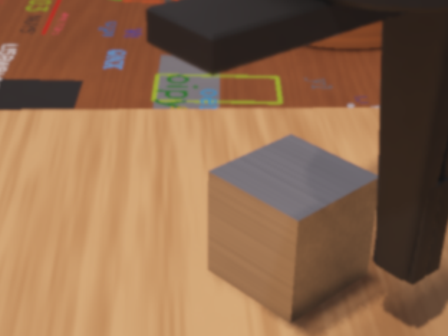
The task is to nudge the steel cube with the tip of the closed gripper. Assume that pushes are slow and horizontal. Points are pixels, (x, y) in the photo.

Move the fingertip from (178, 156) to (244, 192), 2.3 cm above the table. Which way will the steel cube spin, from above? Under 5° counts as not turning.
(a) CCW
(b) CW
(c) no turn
a
